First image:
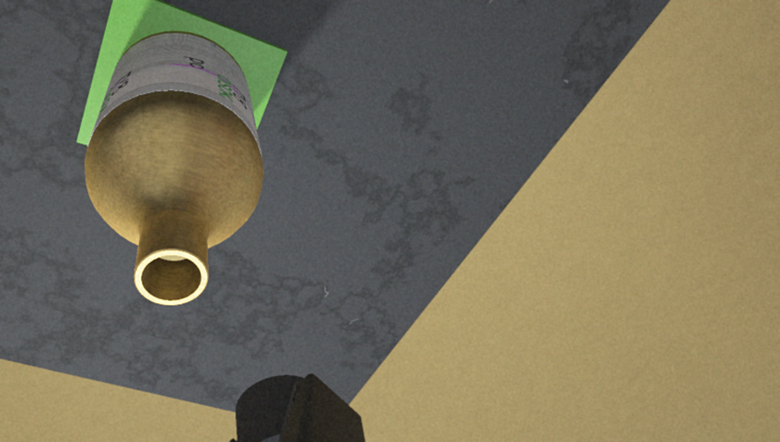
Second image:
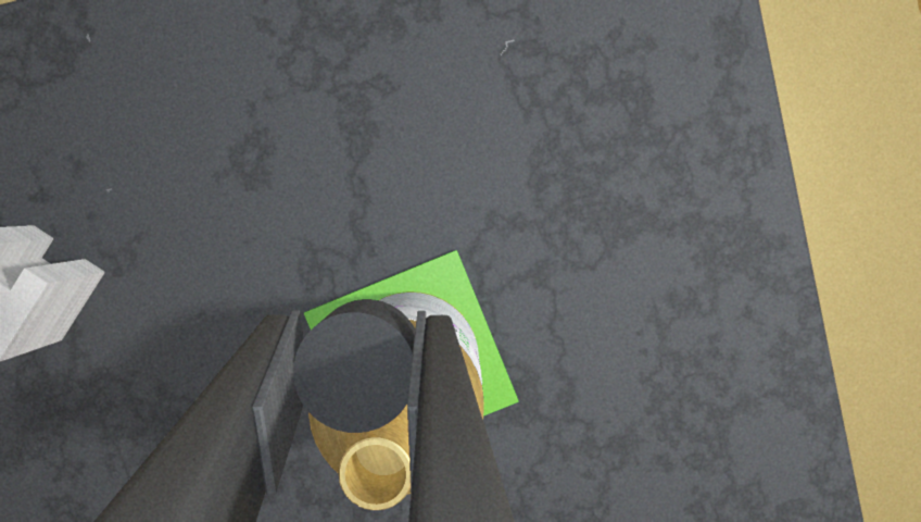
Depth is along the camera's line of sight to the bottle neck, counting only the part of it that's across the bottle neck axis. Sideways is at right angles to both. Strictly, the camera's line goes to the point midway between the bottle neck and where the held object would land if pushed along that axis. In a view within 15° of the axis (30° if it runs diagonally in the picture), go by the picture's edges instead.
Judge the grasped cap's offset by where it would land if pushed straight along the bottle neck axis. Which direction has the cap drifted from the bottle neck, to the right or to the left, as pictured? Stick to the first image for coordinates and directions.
It has drifted to the right.
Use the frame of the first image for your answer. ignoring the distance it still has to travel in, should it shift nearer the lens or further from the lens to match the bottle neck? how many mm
nearer the lens, 24.9 mm
